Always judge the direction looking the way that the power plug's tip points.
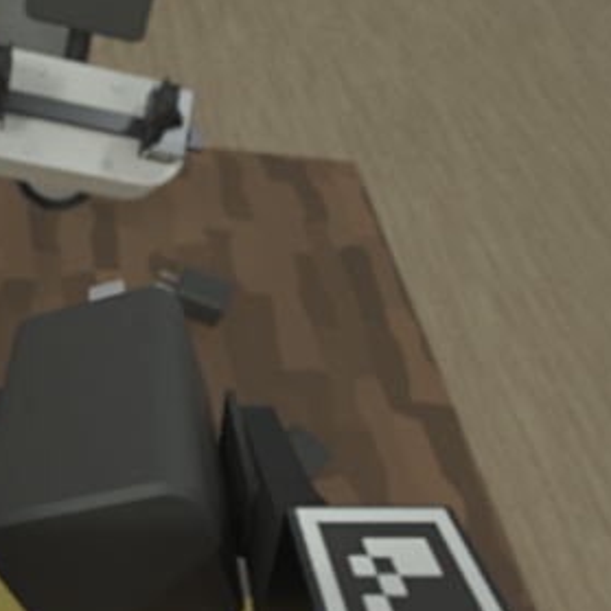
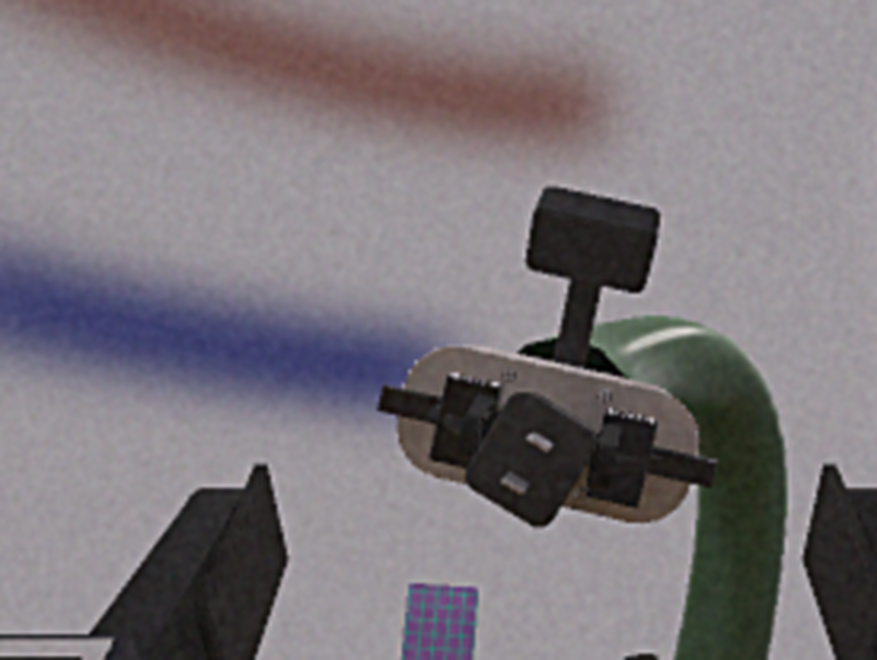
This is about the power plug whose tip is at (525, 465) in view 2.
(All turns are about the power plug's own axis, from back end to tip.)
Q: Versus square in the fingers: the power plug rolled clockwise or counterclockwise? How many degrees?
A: 18° counterclockwise

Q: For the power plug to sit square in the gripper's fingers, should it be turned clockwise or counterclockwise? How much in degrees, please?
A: 18° clockwise
